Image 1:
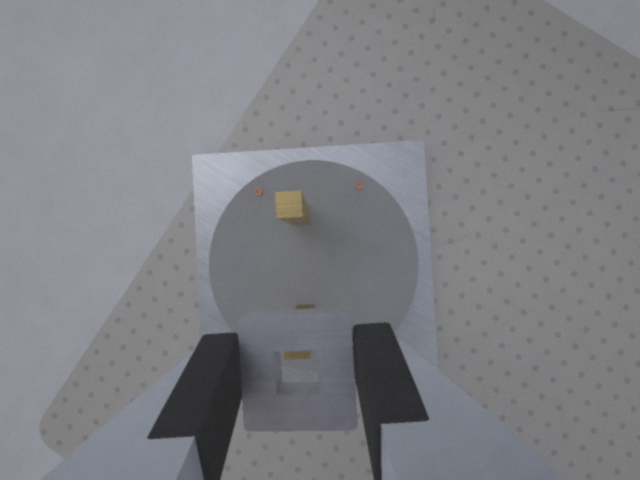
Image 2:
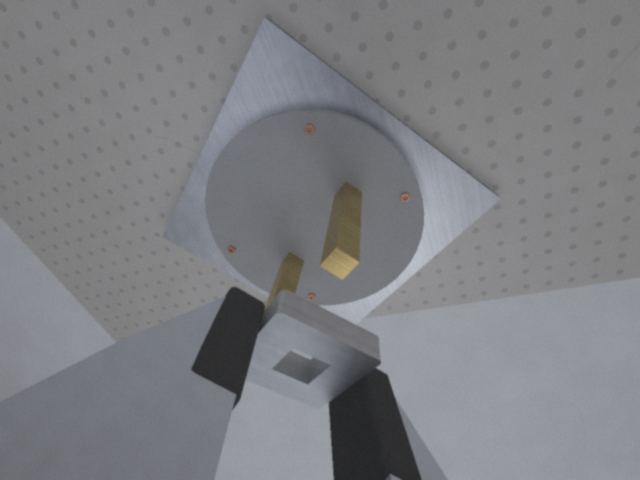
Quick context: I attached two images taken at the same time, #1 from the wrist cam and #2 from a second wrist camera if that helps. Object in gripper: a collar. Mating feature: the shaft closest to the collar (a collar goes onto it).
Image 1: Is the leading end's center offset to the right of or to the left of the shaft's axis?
Right
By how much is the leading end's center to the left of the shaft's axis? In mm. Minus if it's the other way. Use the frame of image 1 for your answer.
-2.6
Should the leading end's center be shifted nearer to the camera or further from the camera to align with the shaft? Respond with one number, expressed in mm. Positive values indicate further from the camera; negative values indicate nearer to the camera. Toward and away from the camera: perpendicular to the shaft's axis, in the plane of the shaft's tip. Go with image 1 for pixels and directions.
6.9
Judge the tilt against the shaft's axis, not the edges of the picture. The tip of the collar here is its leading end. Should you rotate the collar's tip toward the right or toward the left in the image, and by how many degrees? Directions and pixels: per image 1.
Toward the left, 4°
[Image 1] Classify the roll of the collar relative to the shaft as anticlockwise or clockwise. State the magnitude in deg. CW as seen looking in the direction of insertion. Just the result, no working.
Anticlockwise, 1°
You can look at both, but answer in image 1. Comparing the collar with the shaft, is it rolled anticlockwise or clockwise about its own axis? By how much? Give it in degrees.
Anticlockwise, 1°
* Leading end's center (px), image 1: (300, 362)
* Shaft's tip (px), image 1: (296, 346)
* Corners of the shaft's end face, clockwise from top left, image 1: (282, 333), (308, 332), (310, 358), (284, 360)
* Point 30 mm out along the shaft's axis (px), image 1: (286, 379)
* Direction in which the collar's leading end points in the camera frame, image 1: [0.10, 0.02, 0.99]
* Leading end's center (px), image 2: (304, 342)
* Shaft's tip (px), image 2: (339, 264)
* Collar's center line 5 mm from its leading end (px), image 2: (301, 358)
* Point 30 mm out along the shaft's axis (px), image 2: (331, 331)
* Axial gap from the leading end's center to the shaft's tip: 32.7 mm
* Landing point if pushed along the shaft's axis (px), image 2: (319, 267)
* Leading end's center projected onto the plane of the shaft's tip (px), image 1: (307, 330)
